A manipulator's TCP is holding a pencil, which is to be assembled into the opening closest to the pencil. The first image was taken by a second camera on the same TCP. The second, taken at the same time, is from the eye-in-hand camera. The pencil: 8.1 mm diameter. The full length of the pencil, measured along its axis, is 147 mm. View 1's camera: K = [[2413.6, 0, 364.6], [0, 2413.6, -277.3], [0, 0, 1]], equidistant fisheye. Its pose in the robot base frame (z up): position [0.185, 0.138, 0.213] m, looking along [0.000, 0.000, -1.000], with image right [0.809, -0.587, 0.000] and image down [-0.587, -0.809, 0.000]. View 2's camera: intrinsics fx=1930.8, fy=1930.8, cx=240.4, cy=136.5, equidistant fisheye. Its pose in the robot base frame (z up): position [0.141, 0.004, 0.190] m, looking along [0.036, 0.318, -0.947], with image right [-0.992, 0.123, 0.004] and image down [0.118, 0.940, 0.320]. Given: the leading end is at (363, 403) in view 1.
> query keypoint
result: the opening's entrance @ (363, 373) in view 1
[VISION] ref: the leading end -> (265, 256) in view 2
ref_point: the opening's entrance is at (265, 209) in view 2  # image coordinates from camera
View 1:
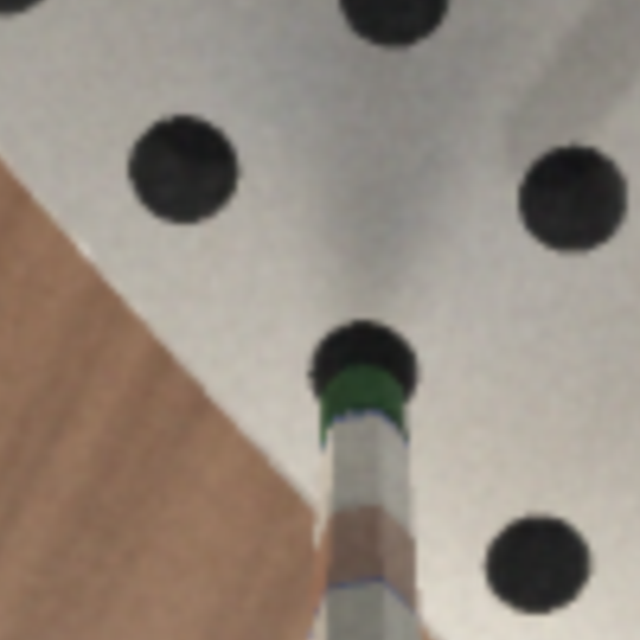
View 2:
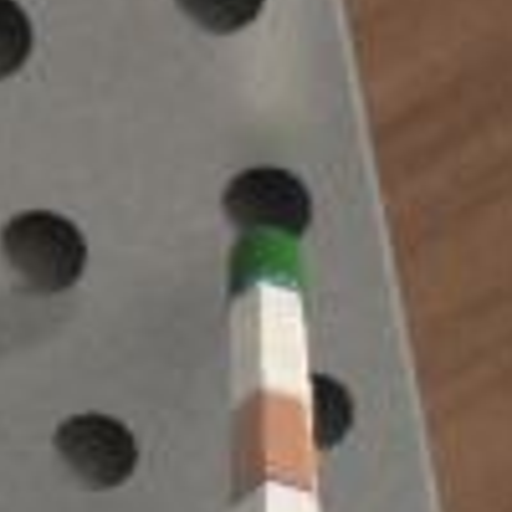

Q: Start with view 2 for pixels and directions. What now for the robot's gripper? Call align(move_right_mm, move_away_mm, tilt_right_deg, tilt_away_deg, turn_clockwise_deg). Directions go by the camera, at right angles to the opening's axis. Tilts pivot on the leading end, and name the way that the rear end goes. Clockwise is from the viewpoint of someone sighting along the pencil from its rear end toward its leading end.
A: align(0.3, -0.5, 0, 0, 0)
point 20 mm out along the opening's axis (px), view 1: (363, 429)
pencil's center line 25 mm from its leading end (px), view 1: (363, 484)
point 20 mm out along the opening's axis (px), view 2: (268, 275)
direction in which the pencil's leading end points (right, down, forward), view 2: [0.00, -0.32, 0.95]
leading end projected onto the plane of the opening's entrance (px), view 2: (263, 213)
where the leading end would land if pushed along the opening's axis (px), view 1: (363, 367)
